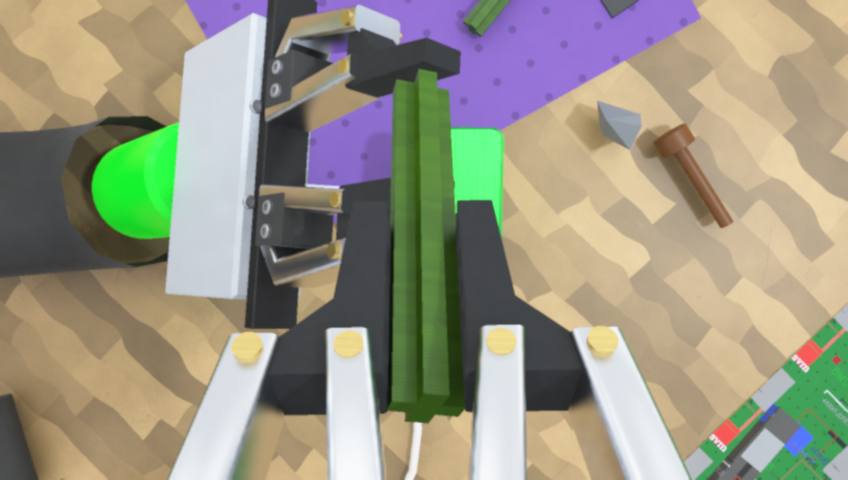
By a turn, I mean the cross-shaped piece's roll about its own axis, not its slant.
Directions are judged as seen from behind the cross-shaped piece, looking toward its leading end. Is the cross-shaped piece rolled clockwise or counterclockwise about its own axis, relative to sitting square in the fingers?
clockwise
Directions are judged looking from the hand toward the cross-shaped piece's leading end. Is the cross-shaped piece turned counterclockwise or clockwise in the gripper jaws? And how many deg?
clockwise, 16°
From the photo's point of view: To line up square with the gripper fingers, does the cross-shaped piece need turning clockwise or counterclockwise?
counterclockwise
